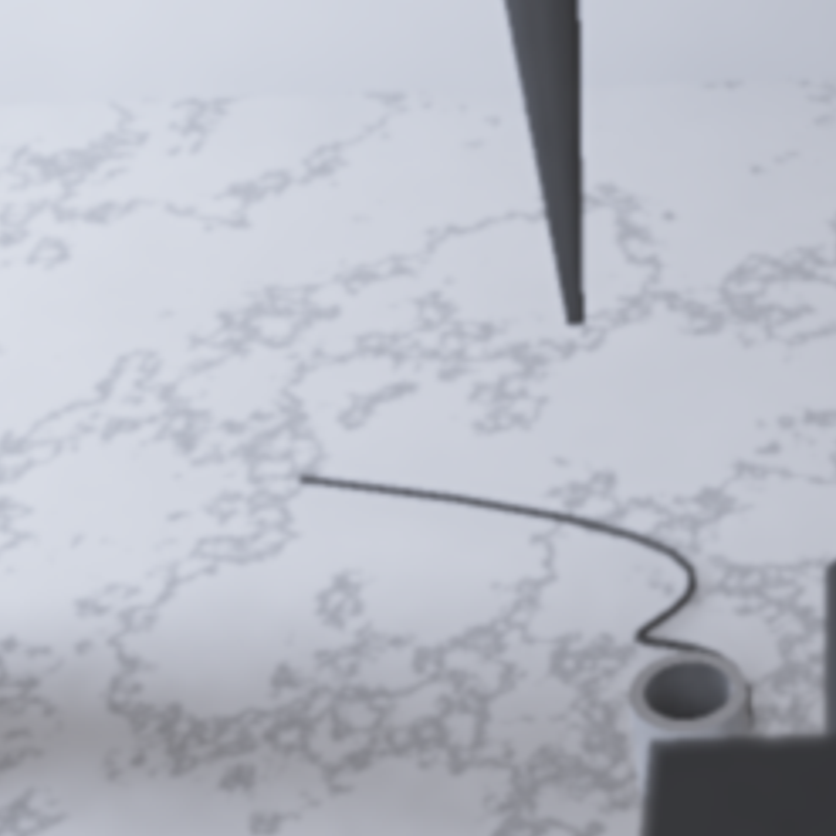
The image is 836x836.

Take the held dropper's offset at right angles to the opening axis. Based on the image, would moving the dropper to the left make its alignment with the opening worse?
Yes
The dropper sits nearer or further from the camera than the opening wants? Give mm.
Nearer, 4.9 mm.
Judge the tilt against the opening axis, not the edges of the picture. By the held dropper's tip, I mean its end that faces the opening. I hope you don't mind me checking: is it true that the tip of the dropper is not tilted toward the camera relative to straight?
No
